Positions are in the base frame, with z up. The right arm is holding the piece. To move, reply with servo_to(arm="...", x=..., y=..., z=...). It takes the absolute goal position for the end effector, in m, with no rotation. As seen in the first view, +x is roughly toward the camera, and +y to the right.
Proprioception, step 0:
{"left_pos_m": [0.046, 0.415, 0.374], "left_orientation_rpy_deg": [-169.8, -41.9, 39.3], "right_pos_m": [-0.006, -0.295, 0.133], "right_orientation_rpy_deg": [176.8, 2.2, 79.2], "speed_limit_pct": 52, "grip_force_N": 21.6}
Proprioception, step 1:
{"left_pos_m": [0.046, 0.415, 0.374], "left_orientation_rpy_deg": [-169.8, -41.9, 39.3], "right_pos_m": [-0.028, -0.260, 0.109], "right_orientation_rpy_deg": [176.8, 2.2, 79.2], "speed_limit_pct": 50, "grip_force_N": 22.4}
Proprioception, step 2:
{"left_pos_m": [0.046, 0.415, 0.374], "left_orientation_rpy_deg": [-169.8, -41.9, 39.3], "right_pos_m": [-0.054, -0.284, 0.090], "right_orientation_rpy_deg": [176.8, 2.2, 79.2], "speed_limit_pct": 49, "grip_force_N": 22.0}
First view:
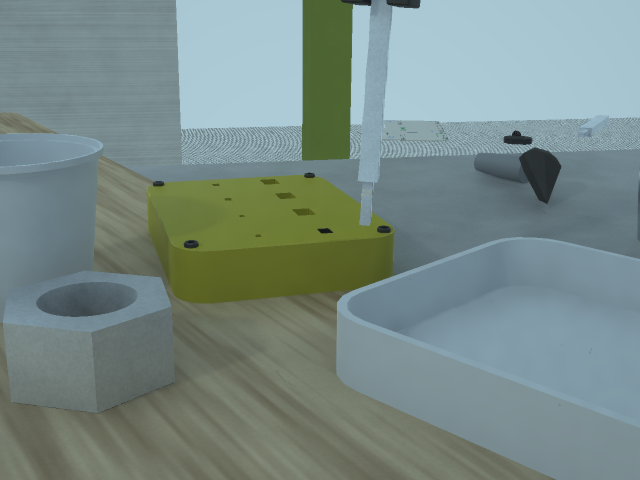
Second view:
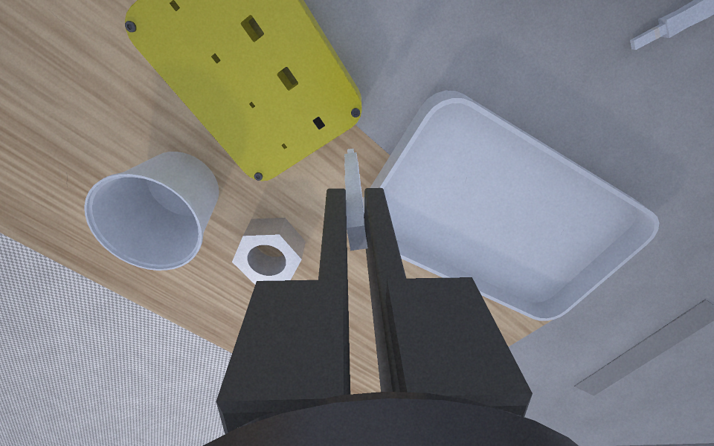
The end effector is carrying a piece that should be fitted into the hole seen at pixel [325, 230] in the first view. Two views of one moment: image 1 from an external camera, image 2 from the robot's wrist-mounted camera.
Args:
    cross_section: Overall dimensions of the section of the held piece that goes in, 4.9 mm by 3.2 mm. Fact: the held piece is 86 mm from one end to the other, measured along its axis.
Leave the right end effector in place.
servo_to(arm="right", x=-0.054, y=-0.284, z=0.090)

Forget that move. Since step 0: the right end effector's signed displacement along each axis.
[-0.048, 0.011, -0.043]
